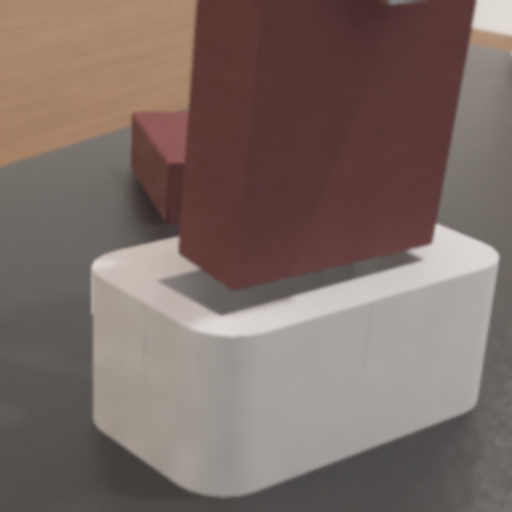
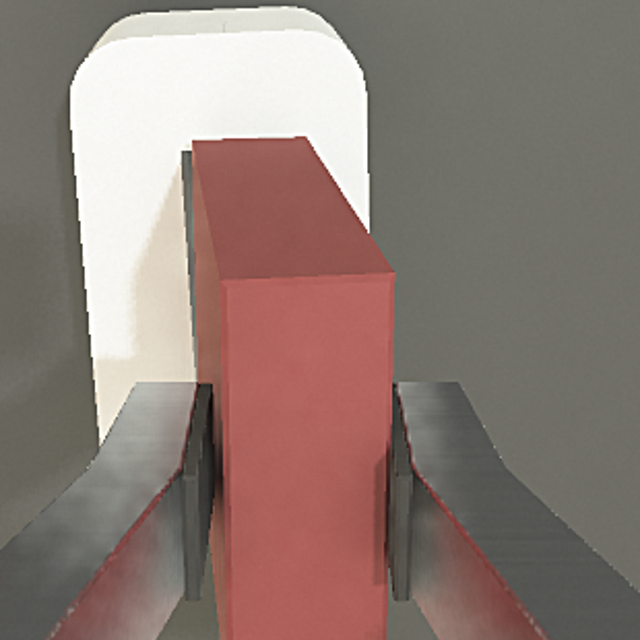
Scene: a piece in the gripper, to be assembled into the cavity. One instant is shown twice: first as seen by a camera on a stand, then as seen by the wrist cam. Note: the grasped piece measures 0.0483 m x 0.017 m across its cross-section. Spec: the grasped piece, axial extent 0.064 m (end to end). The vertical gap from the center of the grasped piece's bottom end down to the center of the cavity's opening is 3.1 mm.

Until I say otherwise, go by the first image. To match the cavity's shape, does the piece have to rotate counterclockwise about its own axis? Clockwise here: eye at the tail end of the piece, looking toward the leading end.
yes
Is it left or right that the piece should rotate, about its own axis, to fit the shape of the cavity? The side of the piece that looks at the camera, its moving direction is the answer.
right
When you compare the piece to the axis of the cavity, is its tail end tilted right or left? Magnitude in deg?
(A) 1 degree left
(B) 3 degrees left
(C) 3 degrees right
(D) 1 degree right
C
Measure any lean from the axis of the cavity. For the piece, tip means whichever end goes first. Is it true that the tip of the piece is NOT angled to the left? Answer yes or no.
no
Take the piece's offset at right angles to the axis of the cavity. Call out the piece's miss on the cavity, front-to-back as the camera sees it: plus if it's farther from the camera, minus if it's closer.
+2.3 mm
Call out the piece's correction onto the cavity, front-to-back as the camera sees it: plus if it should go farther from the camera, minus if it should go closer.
-2.3 mm
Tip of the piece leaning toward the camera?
No
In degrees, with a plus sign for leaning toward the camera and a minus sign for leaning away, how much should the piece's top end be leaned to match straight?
-3°
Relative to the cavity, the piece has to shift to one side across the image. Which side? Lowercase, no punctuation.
left
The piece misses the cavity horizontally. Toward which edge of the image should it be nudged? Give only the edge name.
left
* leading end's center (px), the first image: [308, 251]
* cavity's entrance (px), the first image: [294, 270]
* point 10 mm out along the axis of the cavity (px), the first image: [298, 219]
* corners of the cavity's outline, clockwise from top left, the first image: [155, 280], [357, 230], [424, 260], [220, 316]
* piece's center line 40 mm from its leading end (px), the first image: [336, 36]
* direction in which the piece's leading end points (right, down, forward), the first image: [-0.10, 0.83, 0.54]
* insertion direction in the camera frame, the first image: [-0.06, 0.86, 0.50]
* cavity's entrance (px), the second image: [251, 304]
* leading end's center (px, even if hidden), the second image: [250, 290]
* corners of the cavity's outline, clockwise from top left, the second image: [180, 150], [306, 144], [317, 445], [200, 453]
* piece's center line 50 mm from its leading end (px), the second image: [291, 440]
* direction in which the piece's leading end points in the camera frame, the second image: [-0.13, -0.25, 0.96]
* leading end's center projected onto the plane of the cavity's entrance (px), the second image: [250, 284]
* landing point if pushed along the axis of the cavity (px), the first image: [307, 266]
